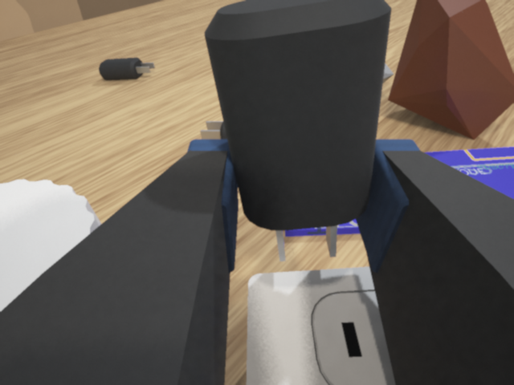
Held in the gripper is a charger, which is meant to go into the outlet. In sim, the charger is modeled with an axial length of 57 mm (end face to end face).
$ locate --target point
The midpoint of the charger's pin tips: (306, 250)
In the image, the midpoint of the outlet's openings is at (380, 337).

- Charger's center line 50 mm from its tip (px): (295, 48)
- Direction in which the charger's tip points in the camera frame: [0.13, 0.77, 0.62]
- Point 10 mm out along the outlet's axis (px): (388, 314)
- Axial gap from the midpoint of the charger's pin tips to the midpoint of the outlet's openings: 5 mm
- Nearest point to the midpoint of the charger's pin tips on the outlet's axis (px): (384, 325)
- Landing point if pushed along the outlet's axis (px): (306, 263)
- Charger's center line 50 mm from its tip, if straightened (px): (307, 49)
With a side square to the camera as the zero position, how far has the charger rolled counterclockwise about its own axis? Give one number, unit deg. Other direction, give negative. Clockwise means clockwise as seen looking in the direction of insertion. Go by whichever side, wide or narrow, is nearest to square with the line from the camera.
+4
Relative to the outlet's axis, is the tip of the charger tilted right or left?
Right
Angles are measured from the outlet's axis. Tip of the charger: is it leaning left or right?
Right.
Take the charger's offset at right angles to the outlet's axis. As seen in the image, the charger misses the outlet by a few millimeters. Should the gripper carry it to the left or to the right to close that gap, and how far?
To the right, 19 mm
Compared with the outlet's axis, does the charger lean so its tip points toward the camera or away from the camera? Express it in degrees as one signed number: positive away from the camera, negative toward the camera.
-1
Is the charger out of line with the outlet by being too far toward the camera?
No
